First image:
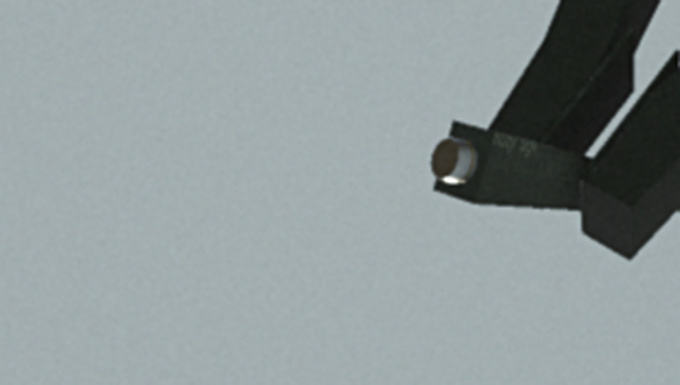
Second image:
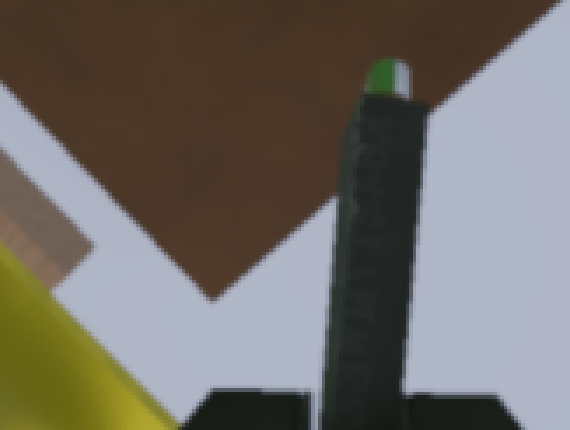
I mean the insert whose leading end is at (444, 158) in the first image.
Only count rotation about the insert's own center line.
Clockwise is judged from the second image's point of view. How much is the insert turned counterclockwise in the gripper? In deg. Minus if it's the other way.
-11
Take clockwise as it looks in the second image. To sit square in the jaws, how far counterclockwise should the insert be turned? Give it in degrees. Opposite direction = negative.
11
